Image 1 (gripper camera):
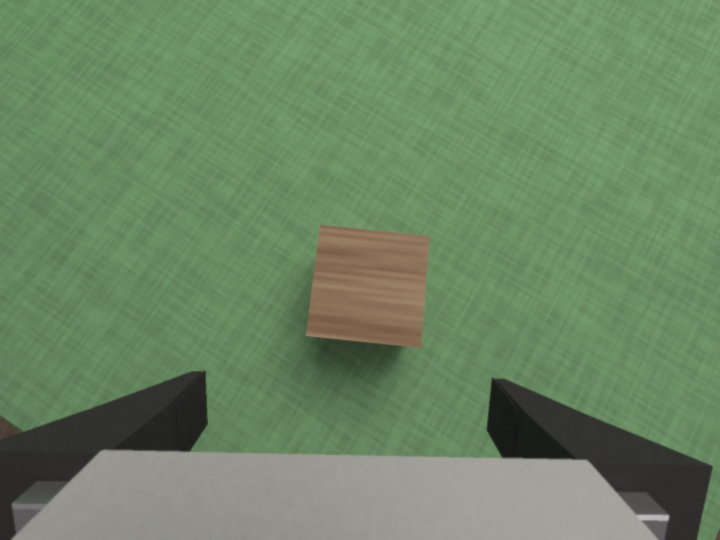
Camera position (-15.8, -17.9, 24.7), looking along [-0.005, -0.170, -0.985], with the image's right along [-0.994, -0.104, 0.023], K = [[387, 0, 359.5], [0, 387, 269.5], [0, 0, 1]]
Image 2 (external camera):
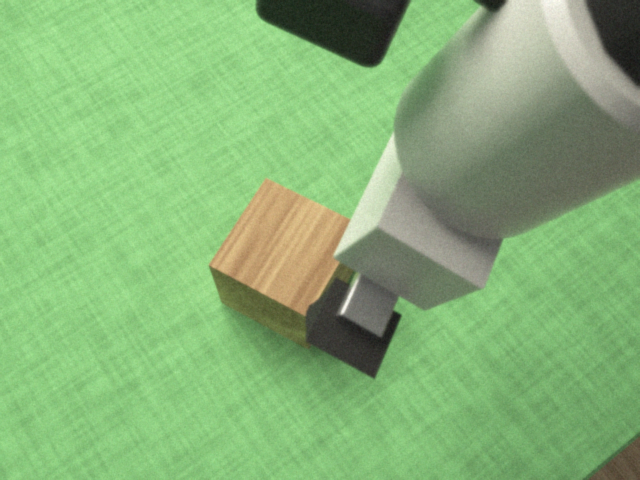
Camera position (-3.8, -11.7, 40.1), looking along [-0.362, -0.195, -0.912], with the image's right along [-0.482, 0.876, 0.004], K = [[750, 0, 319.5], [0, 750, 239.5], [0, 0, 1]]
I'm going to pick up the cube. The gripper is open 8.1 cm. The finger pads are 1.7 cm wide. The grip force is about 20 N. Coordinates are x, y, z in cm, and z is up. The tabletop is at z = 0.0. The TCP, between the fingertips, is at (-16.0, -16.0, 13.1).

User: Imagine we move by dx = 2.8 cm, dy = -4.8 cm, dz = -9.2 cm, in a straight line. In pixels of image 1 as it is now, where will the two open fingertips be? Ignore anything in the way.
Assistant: (232, 272) and (381, 277)

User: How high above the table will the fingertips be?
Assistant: 4.0 cm

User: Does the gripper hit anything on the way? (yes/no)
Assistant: yes

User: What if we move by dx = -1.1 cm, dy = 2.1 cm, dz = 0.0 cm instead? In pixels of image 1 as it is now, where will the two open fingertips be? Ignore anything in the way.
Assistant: (234, 479) and (524, 484)

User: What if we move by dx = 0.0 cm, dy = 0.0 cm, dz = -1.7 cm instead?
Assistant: (225, 389) and (470, 395)

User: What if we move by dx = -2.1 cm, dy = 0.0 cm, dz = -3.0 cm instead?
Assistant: (295, 390) and (516, 395)

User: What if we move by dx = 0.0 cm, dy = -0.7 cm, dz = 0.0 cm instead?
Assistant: (211, 371) and (489, 378)
